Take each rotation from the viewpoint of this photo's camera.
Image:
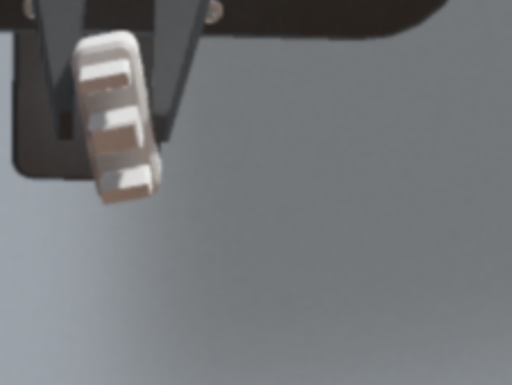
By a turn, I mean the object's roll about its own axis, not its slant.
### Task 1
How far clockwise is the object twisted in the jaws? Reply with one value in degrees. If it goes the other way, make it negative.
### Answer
-12.5
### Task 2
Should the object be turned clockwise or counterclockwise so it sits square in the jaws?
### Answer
Clockwise
